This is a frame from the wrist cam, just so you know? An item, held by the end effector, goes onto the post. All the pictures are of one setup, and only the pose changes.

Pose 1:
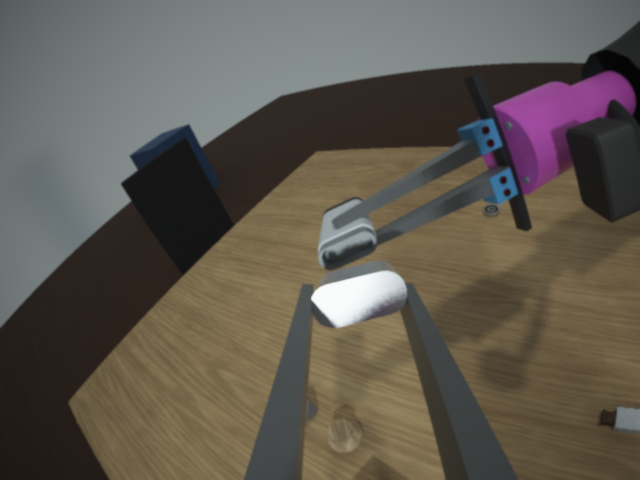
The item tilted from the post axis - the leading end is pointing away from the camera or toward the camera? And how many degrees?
13° away
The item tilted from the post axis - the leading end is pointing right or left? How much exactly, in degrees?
1° right
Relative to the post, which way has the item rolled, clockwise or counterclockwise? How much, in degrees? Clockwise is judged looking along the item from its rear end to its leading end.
11° clockwise

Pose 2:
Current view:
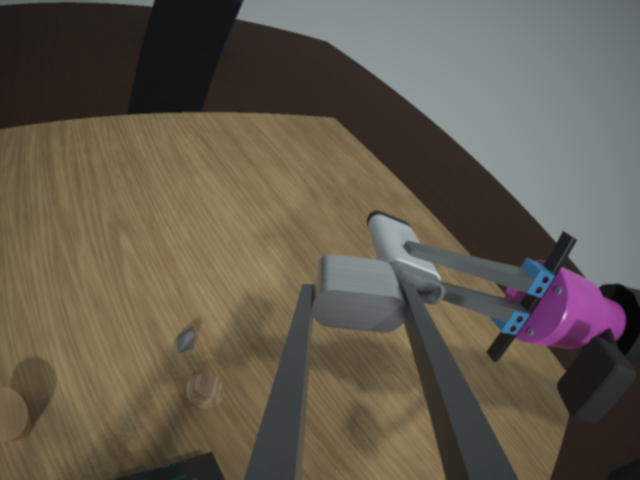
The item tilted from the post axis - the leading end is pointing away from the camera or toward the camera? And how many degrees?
1° toward
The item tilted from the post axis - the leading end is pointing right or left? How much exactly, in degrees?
1° left
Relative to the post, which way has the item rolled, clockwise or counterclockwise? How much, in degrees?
14° counterclockwise

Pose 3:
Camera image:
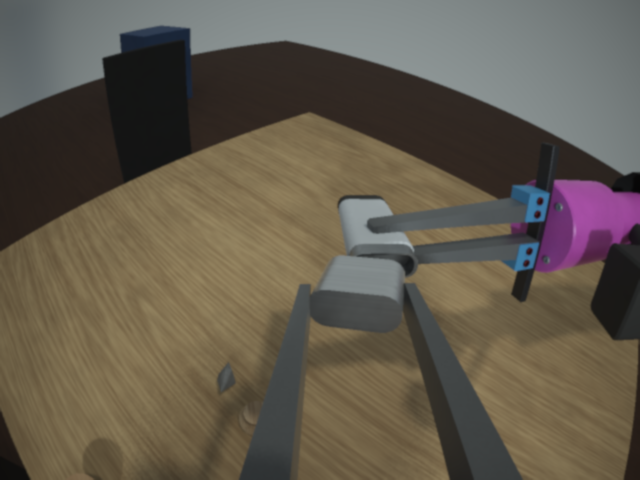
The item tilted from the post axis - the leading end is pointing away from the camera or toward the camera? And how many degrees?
6° away
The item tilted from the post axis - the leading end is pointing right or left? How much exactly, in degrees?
14° right
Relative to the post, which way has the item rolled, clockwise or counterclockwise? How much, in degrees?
1° counterclockwise

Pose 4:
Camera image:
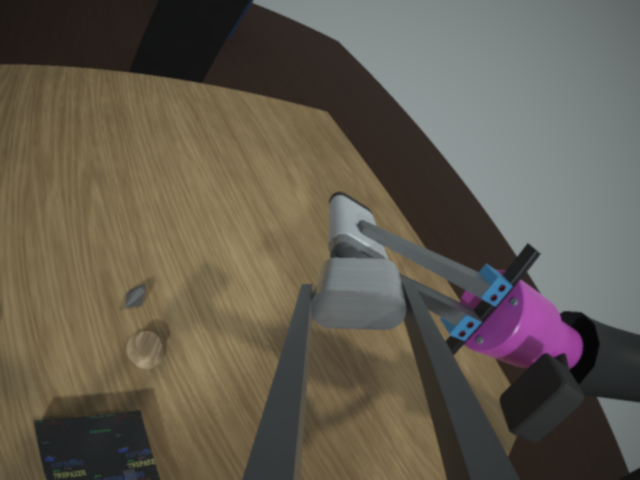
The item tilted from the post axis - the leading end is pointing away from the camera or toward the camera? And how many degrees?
3° away
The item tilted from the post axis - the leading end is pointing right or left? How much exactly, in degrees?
4° right
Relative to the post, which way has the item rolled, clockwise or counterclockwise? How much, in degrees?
32° counterclockwise

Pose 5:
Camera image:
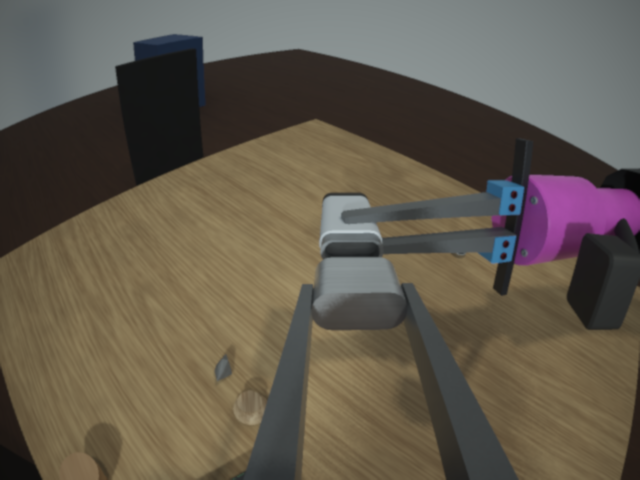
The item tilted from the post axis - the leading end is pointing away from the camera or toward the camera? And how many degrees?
0°
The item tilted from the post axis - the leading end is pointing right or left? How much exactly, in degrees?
0°
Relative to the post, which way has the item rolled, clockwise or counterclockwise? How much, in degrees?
0°

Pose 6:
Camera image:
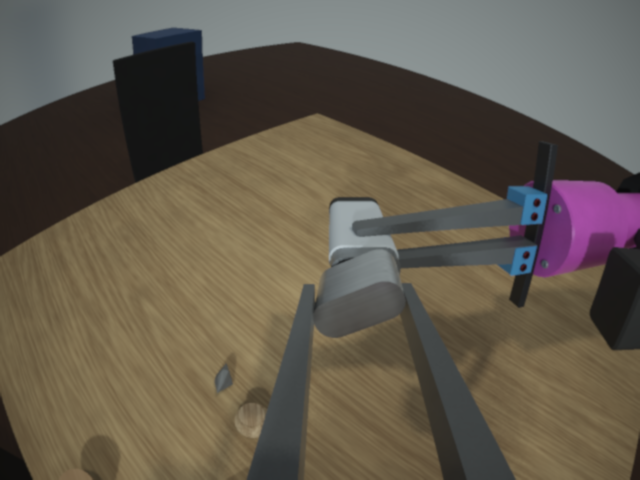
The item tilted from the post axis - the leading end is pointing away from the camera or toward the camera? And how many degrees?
3° away
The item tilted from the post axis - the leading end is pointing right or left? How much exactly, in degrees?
3° right
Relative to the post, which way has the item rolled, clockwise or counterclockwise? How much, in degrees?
25° counterclockwise
